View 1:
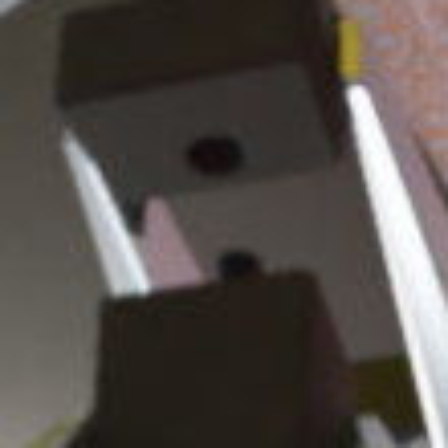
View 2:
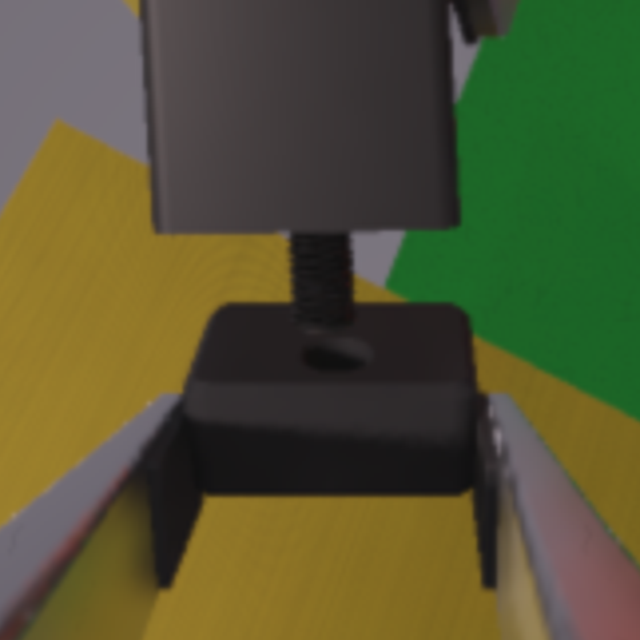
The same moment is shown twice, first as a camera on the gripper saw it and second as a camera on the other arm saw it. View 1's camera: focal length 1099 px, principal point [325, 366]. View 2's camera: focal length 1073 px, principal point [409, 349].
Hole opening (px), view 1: [216, 156]
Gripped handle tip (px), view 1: [238, 263]
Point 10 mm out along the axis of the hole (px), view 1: [216, 209]
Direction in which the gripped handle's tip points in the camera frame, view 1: [0.00, -0.83, 0.55]
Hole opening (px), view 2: [336, 354]
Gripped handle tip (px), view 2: [324, 322]
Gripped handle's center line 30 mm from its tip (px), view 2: [310, 69]
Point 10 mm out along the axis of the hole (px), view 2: [334, 288]
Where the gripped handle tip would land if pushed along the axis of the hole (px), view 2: [327, 403]
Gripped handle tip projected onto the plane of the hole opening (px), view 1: [238, 205]
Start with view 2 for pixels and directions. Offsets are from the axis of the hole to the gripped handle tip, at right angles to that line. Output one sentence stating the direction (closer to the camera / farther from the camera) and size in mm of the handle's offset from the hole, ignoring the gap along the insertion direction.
The handle is 12.8 mm closer to the camera.
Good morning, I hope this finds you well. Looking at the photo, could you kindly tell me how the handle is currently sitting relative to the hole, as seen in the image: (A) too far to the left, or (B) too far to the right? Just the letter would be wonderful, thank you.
A
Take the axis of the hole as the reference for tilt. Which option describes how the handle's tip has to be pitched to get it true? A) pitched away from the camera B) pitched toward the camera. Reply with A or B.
A
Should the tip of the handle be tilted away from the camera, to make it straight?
Yes
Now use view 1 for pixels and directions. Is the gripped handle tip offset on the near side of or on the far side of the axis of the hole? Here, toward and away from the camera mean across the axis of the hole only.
Far side
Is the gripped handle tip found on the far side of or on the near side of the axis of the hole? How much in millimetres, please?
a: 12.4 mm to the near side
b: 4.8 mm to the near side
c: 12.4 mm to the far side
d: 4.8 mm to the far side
c
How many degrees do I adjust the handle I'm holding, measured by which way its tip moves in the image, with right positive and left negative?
-3°
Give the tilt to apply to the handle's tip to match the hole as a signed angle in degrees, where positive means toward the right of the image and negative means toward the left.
-3°
